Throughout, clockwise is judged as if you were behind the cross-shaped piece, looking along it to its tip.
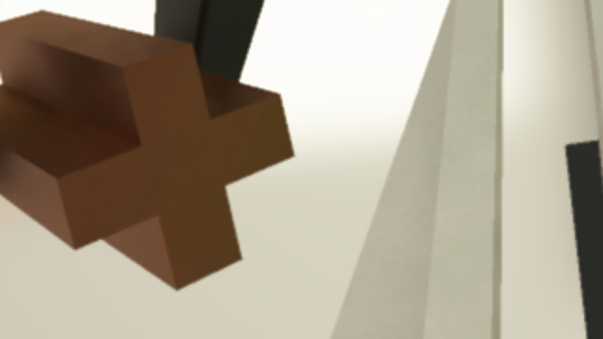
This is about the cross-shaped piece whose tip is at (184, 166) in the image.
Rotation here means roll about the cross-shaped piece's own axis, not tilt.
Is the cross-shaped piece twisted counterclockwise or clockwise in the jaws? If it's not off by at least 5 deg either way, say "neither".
clockwise
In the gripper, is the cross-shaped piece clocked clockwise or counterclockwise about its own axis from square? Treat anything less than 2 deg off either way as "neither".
clockwise
